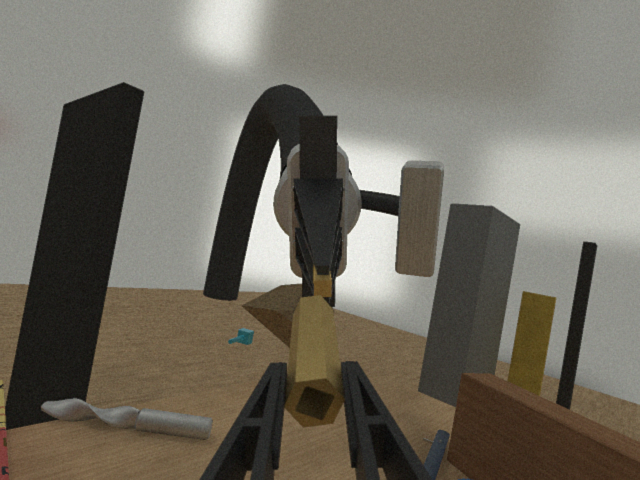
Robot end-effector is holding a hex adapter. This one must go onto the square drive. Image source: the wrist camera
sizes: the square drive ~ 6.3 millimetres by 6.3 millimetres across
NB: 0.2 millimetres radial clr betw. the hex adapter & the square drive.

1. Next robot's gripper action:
Roll the hex adapter 23° anticlockwise, as seen from its back end. Move the hex adapter 4 mm to the right and 3 mm nearer to the camera. Then push it straight on.
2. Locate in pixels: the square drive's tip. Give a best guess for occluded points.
[322, 288]
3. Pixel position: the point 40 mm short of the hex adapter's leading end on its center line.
[314, 389]
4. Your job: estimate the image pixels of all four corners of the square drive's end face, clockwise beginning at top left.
[313, 280], [331, 280], [331, 296], [313, 297]
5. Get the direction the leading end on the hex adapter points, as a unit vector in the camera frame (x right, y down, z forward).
[-0.03, -0.25, 0.97]
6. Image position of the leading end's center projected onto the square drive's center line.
[323, 303]
